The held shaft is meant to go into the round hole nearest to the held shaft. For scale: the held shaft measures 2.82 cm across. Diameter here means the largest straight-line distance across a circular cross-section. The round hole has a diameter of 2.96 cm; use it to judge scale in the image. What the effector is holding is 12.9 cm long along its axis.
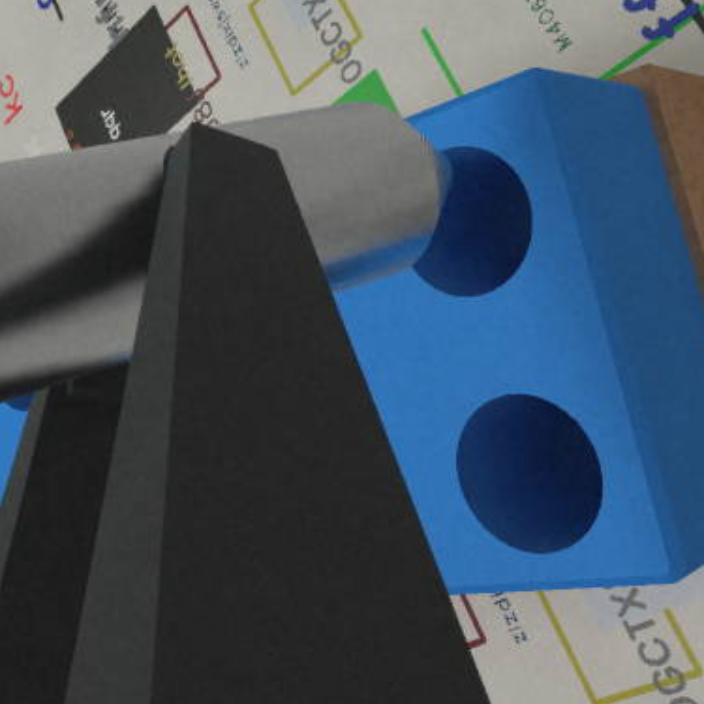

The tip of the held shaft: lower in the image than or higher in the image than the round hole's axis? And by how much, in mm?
9 mm higher
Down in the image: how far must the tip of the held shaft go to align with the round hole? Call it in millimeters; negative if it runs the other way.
9
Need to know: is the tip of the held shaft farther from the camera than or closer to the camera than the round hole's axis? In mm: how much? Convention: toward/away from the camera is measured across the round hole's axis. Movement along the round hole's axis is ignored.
12 mm closer
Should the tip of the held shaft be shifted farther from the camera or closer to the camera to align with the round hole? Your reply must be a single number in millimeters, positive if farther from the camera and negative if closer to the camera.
12
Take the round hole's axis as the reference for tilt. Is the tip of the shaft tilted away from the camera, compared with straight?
No
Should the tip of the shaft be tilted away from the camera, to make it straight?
Yes
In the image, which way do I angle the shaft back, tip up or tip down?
Tip down
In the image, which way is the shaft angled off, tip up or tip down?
Tip up
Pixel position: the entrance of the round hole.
(462, 221)
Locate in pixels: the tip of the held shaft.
(433, 172)
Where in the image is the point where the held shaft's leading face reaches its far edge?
(414, 172)
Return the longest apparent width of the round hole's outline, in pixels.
151
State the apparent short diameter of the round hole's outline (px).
133
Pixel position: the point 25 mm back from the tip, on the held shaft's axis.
(332, 198)
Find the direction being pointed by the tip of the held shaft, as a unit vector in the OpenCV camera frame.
[0.76, -0.17, 0.63]
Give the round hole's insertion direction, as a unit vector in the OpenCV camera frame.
[0.69, 0.00, 0.72]
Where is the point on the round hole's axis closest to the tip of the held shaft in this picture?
(373, 223)
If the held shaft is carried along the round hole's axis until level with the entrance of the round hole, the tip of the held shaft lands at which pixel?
(519, 175)
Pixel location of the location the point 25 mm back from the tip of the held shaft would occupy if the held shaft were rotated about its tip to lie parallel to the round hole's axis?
(345, 169)
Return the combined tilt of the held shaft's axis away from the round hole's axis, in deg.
12
